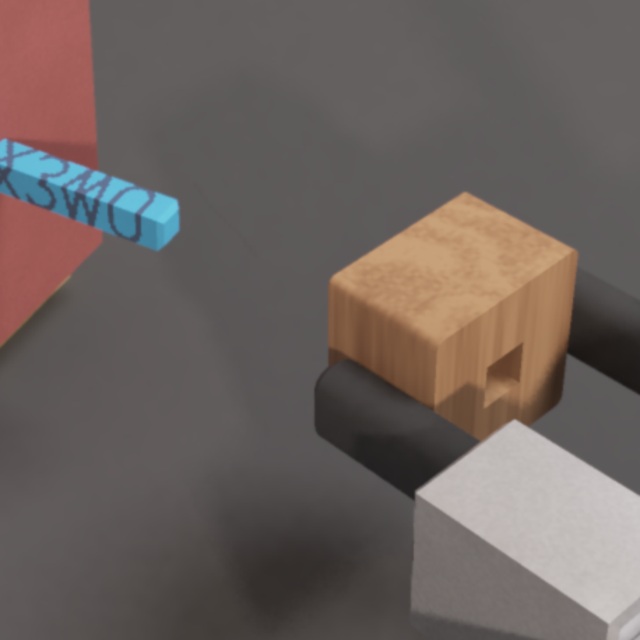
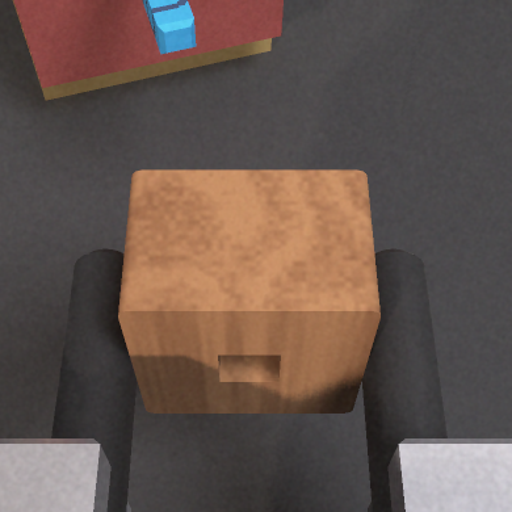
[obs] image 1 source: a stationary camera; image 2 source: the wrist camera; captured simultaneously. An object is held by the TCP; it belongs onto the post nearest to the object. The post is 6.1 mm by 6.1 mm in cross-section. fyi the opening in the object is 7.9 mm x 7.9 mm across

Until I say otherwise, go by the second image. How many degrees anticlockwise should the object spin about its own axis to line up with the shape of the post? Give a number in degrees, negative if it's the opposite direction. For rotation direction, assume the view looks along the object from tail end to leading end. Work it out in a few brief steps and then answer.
Across its leading end, its midline runs from (144, 237) to (354, 237)
Matched to the post, that would run from (144, 237) to (354, 237)
So it's rolled about 0°
Answer: 0

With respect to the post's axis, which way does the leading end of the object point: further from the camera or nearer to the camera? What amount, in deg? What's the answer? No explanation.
6° further

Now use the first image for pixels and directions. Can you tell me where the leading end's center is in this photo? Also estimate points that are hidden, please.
(396, 311)

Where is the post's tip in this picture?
(171, 227)

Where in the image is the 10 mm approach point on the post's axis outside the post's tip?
(225, 246)

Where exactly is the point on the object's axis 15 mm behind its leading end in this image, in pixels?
(473, 357)

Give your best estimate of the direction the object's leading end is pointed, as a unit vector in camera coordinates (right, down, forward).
[-0.67, -0.45, 0.60]

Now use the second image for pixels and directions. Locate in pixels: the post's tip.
(178, 40)

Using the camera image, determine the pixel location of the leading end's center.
(249, 237)

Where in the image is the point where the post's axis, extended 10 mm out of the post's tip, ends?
(194, 84)

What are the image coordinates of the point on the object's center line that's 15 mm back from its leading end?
(249, 330)

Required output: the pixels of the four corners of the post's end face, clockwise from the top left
(164, 32), (190, 26), (192, 47), (166, 53)

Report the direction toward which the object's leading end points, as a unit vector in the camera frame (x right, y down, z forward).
[0.00, -0.87, 0.50]

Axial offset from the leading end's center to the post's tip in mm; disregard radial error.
39.7 mm

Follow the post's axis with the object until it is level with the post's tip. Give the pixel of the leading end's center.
(178, 42)

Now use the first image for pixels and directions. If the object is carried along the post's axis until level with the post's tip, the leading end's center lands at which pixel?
(171, 229)

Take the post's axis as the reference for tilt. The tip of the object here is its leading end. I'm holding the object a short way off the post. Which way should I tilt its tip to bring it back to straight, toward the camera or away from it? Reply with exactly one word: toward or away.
toward

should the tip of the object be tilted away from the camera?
no
